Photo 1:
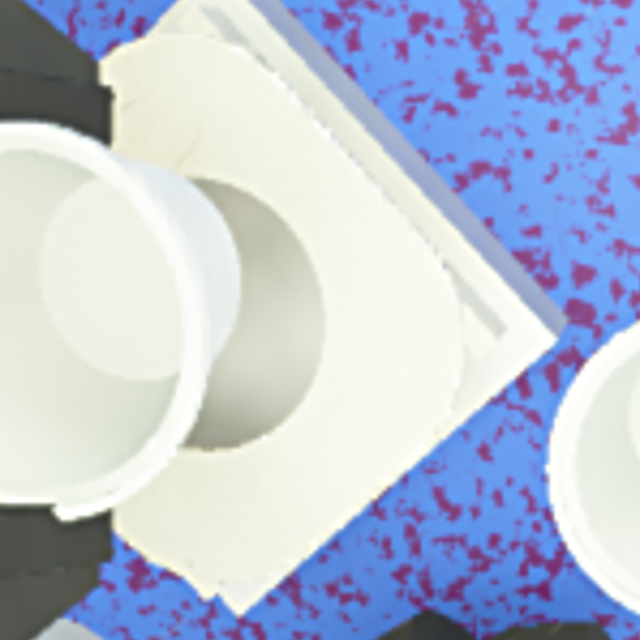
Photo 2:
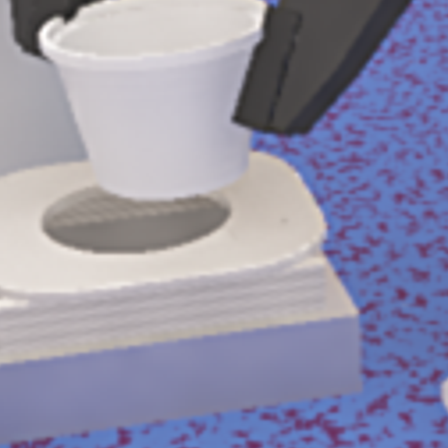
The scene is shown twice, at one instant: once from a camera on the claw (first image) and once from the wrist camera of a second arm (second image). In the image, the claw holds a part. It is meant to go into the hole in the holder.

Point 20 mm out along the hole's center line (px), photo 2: (126, 102)
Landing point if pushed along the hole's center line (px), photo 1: (163, 266)
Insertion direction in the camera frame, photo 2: [0.06, 0.92, 0.39]
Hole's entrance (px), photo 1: (193, 316)
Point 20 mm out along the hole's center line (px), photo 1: (116, 351)
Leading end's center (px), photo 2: (172, 170)
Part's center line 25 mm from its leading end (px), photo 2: (156, 26)

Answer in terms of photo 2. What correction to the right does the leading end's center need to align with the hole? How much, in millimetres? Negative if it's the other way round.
-6.7
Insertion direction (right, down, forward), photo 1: [0.13, -0.18, 0.98]

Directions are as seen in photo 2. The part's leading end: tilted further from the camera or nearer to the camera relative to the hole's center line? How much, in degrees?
Nearer, 1°
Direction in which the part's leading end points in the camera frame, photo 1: [0.12, -0.22, 0.97]
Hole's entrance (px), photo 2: (136, 214)
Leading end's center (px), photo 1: (135, 276)
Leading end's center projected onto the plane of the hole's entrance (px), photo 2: (176, 212)
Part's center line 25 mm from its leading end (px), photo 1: (20, 325)
